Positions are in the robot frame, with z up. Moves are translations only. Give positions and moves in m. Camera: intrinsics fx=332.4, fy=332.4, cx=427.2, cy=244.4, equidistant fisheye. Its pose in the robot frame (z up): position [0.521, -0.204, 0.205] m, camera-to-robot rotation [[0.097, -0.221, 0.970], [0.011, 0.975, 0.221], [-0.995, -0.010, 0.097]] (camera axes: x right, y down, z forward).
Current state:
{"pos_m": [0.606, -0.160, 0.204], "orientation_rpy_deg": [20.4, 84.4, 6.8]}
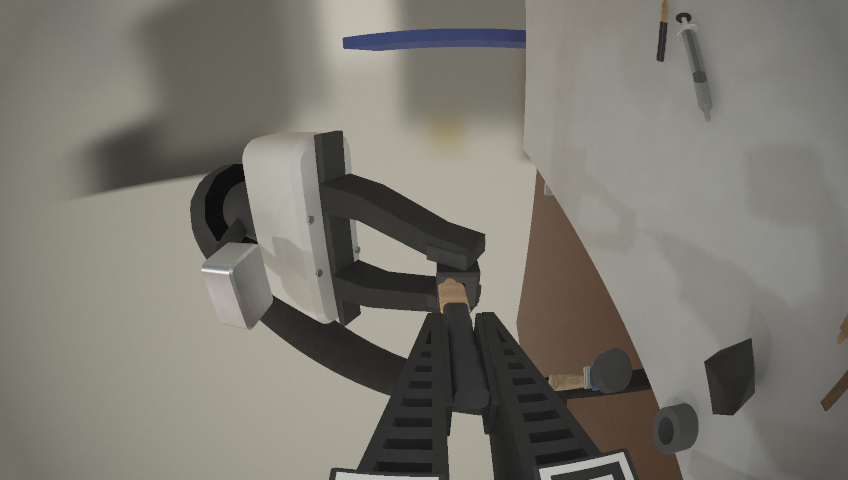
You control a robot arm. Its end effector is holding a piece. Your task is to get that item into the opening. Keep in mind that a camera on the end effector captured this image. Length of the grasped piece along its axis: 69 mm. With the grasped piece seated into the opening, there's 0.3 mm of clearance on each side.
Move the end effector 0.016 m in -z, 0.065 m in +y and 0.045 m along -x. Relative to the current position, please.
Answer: [-0.045, 0.065, -0.016]

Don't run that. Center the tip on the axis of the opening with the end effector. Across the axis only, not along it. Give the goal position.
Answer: [0.609, -0.151, 0.199]

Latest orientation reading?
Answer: [20.4, 84.4, 6.8]
